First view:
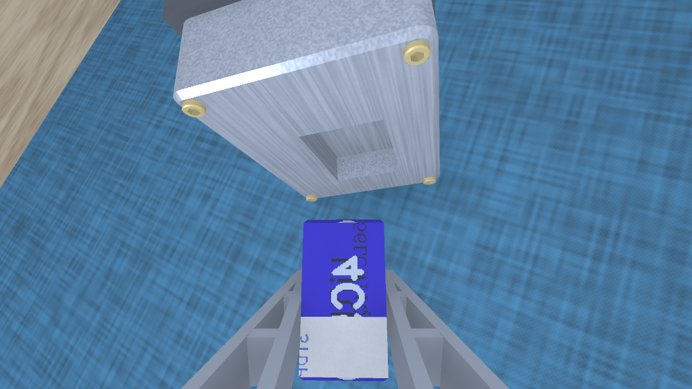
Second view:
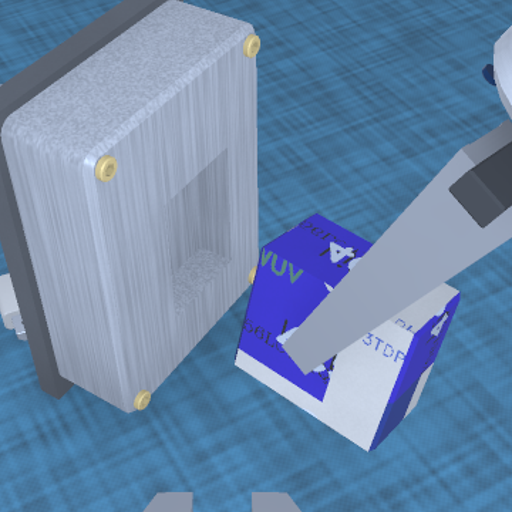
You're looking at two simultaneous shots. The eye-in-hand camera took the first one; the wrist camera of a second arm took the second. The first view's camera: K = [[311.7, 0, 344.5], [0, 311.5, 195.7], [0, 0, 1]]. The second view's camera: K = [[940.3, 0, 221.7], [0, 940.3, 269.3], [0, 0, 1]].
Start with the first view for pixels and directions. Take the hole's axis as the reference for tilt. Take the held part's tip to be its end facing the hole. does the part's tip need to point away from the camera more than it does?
yes

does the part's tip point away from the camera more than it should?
no

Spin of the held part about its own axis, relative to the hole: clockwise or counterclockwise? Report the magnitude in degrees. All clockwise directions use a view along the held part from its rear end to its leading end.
Clockwise, 14.0°

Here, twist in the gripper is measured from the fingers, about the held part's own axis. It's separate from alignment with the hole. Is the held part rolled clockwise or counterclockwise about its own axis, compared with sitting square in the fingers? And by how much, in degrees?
Counterclockwise, 2.3°

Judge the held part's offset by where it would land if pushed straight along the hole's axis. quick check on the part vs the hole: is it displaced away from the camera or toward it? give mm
away from the camera, 2.5 mm

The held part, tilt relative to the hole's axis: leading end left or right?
Right

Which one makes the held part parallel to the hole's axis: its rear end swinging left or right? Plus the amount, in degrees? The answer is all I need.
Right, 3.3°

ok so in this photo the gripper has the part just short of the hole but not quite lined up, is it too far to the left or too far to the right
too far to the left

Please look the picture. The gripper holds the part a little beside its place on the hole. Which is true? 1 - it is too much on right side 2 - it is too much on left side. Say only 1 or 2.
2
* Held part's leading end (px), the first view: (345, 227)
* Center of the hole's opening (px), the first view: (356, 156)
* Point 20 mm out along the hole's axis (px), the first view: (359, 202)
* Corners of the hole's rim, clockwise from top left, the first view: (298, 136), (383, 119), (400, 170), (337, 180)
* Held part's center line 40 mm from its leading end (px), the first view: (345, 337)
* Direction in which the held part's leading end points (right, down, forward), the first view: [0.00, -0.97, 0.23]
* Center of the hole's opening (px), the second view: (200, 235)
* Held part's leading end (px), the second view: (271, 287)
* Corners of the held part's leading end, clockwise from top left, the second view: (261, 247), (310, 216), (280, 322), (234, 357)
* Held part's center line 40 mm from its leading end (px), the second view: (391, 359)
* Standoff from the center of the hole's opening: 29.2 mm
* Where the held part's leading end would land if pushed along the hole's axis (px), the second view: (188, 250)
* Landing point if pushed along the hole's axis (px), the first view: (342, 159)

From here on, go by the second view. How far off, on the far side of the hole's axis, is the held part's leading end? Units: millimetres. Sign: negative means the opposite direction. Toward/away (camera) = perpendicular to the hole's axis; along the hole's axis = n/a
-3.5

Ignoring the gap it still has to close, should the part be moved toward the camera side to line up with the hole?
No

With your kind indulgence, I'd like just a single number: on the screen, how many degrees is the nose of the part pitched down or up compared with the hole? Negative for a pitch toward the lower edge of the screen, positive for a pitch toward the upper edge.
+6.3°

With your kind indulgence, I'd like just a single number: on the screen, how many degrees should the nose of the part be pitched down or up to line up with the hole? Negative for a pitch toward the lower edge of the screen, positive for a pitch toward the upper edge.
-6.3°
